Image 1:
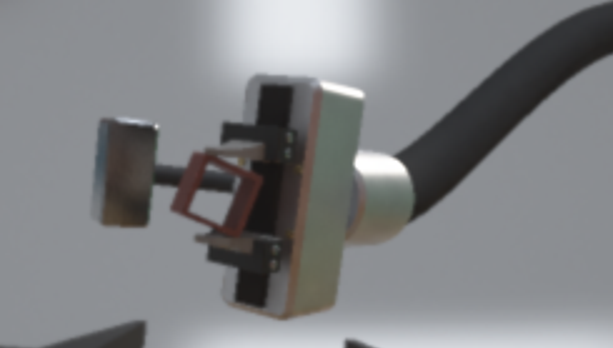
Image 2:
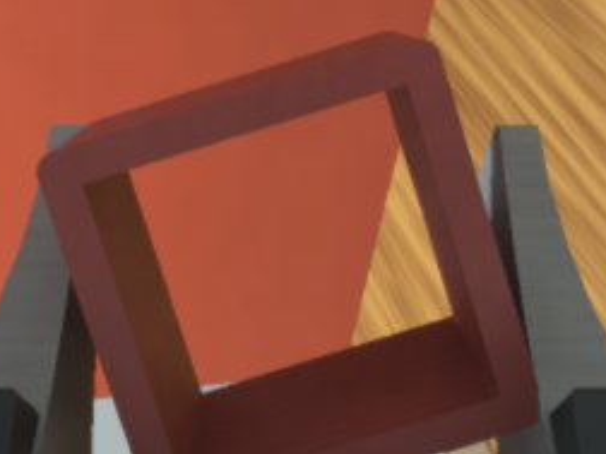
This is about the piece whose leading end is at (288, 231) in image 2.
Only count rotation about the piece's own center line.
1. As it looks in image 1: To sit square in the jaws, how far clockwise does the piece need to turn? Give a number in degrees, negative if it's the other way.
-17.2

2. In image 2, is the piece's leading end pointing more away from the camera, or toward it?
away

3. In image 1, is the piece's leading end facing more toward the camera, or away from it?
toward
